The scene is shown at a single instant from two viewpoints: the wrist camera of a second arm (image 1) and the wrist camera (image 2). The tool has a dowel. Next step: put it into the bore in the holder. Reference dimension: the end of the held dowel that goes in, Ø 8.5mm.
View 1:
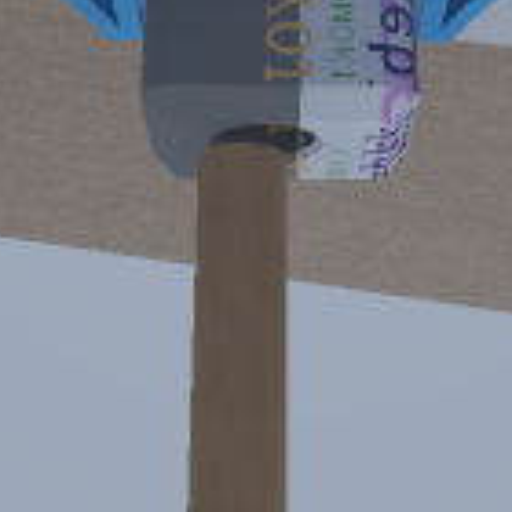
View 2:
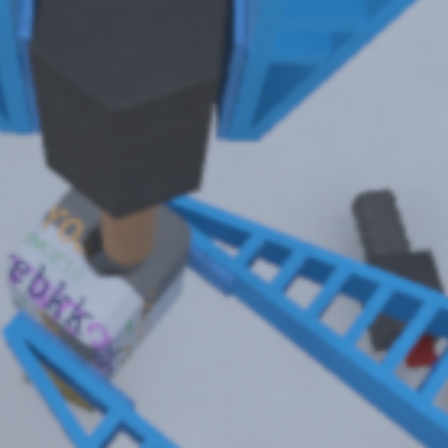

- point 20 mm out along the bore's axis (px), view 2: (113, 204)
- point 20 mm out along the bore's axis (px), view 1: (264, 353)
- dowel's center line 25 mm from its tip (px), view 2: (129, 182)
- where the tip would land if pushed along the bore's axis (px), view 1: (242, 139)
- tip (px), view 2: (128, 239)
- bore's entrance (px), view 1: (266, 144)
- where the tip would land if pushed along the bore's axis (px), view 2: (128, 242)
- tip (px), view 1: (242, 157)
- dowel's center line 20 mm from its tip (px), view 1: (239, 371)
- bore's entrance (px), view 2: (113, 247)
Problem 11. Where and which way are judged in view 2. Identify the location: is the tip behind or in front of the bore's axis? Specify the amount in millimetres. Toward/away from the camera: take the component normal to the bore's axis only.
0.9 mm behind
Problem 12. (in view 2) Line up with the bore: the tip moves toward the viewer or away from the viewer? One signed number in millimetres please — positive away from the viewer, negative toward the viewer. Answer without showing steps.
-0.9
